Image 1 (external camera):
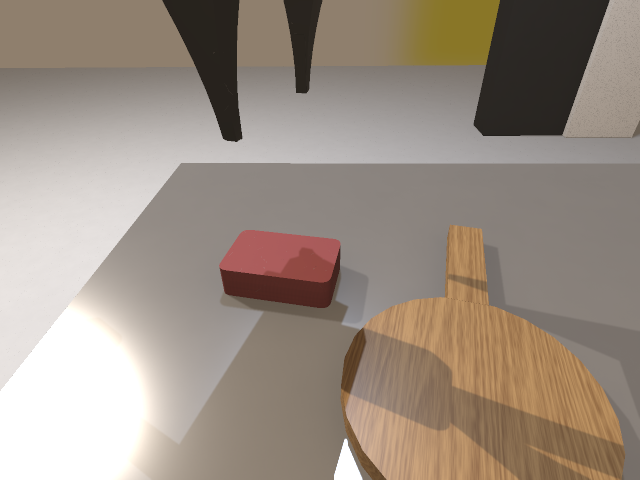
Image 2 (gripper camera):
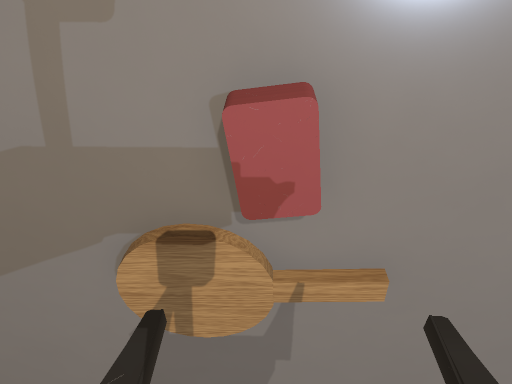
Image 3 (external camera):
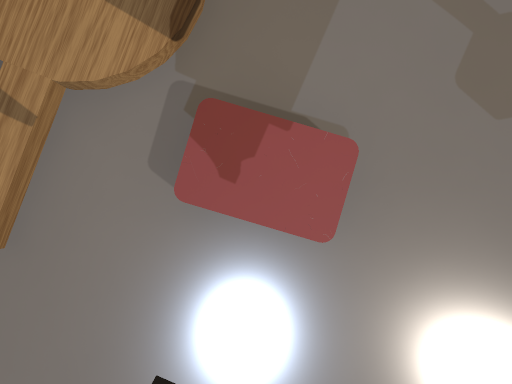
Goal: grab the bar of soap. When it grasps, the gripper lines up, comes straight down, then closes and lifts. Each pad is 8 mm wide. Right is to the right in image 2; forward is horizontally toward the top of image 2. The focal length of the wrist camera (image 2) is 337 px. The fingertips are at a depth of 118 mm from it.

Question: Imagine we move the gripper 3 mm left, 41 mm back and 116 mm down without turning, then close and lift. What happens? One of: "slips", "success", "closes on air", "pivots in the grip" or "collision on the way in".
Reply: slips

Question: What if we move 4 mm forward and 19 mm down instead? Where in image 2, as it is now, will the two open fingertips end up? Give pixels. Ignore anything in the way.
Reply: (175, 265) and (410, 269)

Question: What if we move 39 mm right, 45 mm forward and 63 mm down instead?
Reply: (276, 123) and (495, 124)

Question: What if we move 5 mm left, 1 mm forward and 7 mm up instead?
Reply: (146, 329) and (420, 336)

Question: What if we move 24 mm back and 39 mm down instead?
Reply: (193, 273) and (380, 277)
